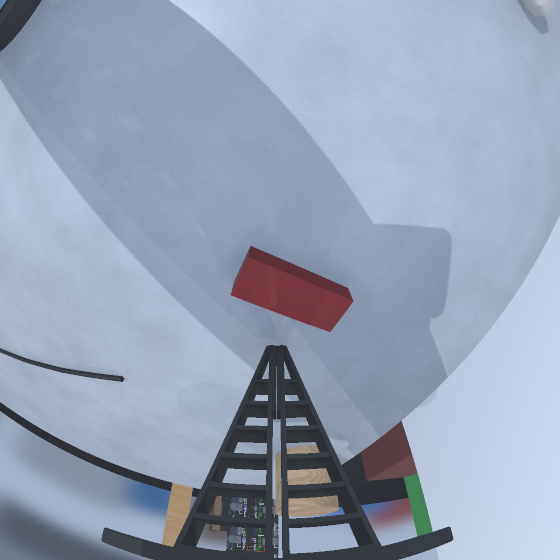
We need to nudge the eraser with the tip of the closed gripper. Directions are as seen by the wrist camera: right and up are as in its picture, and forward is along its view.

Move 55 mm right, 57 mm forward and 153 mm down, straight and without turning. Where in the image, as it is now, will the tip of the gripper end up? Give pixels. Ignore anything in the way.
(336, 481)

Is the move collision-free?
No.
